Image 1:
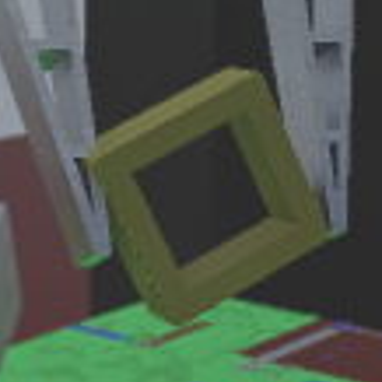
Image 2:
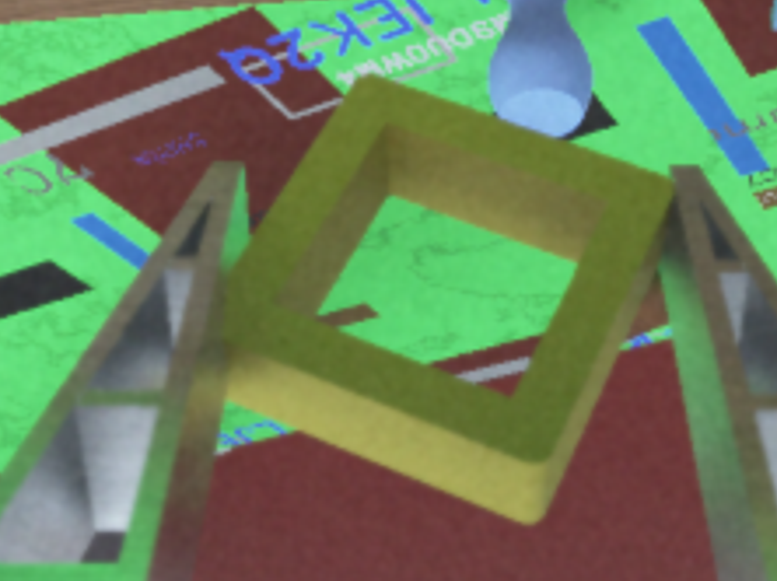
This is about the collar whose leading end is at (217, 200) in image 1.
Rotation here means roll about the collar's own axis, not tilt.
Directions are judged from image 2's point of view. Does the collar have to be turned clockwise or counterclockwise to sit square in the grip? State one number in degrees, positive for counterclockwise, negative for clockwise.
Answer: 24
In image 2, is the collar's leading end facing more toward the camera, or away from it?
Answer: away
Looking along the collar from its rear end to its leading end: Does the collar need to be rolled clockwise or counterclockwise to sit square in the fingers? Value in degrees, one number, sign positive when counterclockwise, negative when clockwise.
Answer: 24
